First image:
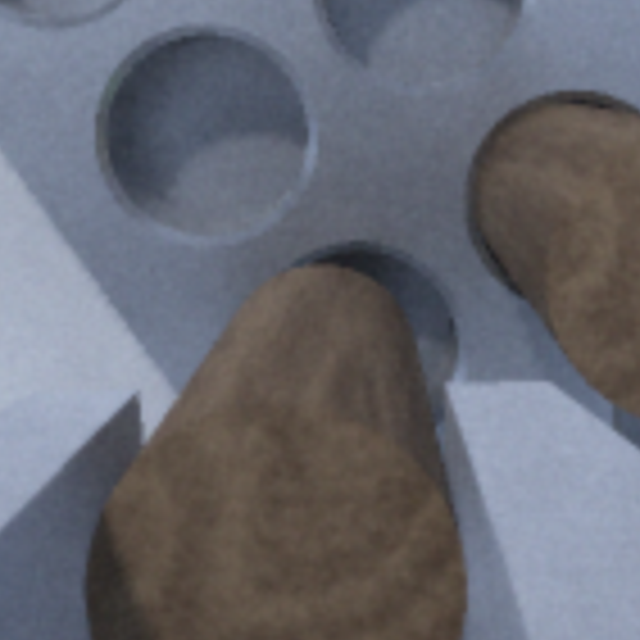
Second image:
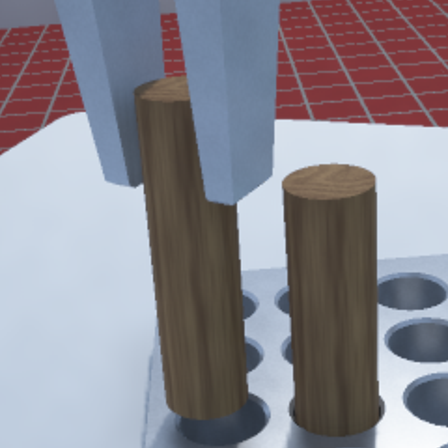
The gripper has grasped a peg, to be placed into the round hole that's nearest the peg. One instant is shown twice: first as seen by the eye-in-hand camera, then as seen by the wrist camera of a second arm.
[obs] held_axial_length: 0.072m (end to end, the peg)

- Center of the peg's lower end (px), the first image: (320, 362)
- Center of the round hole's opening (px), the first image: (358, 350)
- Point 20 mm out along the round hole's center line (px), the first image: (357, 393)
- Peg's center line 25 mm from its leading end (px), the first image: (311, 410)
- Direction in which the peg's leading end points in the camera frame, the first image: [-0.01, -0.06, 1.00]
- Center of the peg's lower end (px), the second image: (207, 396)
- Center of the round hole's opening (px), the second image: (222, 416)
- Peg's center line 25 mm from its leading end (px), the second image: (199, 300)
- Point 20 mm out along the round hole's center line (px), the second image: (215, 342)
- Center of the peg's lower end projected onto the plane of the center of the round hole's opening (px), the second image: (208, 412)
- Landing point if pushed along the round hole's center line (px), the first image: (322, 353)

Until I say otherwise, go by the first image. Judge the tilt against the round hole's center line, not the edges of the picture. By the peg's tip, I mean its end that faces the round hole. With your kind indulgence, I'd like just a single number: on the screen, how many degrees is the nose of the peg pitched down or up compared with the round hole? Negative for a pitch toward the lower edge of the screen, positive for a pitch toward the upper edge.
-2°

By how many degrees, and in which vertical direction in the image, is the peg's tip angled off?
2° down

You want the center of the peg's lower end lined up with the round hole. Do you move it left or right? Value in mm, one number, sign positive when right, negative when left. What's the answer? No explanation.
4
